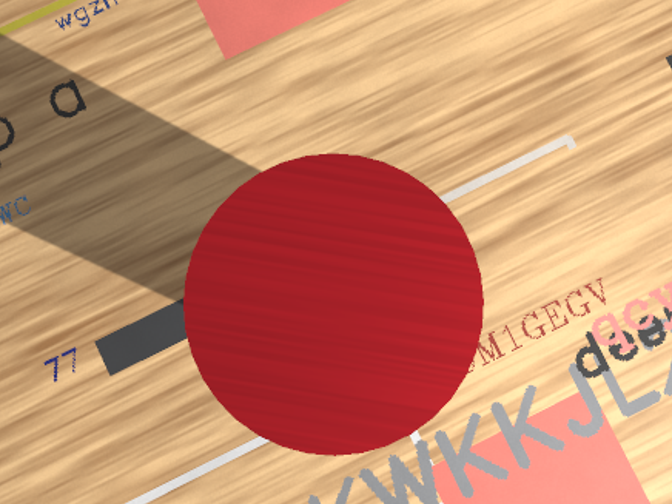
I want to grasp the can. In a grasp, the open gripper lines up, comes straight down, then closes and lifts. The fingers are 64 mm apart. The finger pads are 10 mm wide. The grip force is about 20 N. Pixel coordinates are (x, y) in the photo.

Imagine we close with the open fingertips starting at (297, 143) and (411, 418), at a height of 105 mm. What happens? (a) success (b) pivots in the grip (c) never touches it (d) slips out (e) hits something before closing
a
